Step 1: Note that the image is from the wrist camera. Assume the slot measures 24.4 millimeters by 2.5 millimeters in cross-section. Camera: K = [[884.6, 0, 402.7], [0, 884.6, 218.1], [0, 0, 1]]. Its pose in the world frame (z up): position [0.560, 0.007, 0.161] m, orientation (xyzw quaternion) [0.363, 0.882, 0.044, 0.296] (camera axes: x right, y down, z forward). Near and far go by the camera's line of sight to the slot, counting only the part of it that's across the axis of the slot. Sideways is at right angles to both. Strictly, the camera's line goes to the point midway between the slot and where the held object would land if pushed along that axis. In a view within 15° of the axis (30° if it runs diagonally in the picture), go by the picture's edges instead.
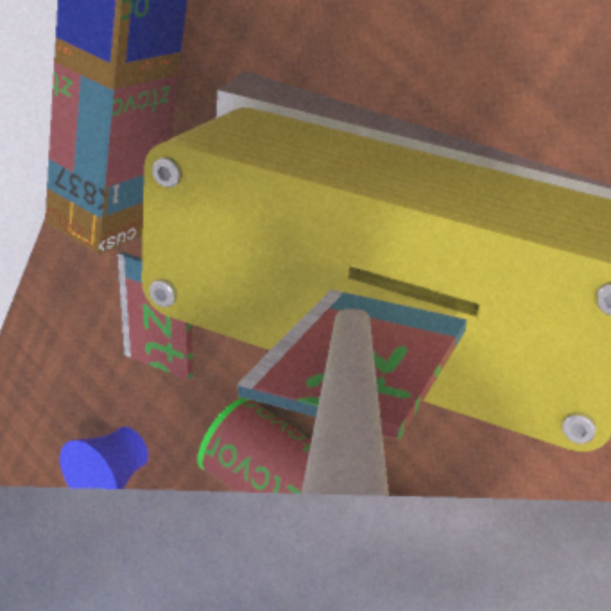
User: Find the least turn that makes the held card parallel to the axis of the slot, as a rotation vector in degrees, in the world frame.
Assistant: [0, 0, 0]
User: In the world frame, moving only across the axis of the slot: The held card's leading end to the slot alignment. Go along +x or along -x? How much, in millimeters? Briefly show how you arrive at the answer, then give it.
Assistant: Move right ≈ 0.0 mm, along [-0.09, 0.98, -0.15]
Move to the far side ≈ 1.4 mm, along [0.99, 0.10, 0.07]
x: 0.0 × -0.09 + 1.4 × 0.99 = 1.4 mm
So: +x, 1.4 mm
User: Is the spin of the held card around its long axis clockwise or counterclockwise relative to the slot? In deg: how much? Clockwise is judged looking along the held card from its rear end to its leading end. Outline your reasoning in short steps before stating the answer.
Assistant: Across its leading end, its midline runs from x=331, y=294 to x=466, y=324
Matched to the slot, that would run from x=331, y=288 to x=465, y=329
So it's rolled about 5° counterclockwise
So: counterclockwise, 5°
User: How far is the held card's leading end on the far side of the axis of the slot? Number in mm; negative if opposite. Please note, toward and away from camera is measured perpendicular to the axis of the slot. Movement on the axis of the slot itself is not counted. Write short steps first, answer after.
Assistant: Leading end at x=397, y=309, slot at x=411, y=291
Gap along the axis ≈ 9.2 mm
Pushed straight in, it lands at x=415, y=286
Its miss has a component of 6.9 px to the near side
Scale that way ≈ 4.84 px/mm
Offset = 6.9 / 4.84 = 1.4 mm
So: -1.4
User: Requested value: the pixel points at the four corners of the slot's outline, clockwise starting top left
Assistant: x=348, y=266, x=478, y=305, x=475, y=317, x=346, y=279
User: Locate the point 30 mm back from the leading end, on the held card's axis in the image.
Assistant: x=322, y=403
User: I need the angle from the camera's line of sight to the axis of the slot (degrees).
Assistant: 32°
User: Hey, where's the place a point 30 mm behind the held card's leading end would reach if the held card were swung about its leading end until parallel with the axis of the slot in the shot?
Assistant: x=322, y=403
